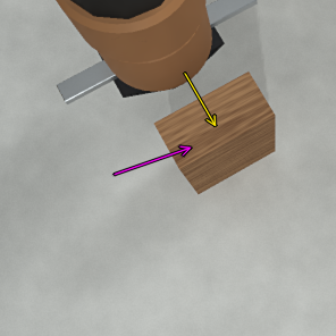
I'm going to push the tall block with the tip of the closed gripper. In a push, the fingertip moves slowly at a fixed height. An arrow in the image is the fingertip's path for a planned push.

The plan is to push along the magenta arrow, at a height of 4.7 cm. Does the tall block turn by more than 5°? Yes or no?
No
